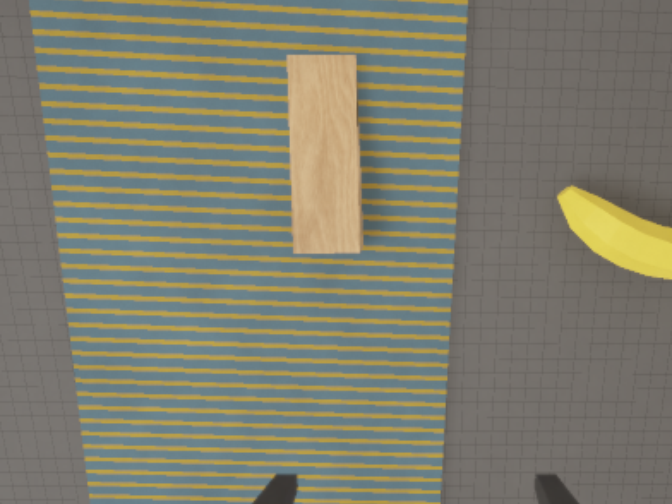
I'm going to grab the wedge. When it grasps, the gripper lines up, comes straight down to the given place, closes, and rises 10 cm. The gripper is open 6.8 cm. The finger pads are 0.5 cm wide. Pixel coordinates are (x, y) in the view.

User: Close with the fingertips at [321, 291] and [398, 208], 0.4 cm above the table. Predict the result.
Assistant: A finger catches its edge, and pushes it aside.
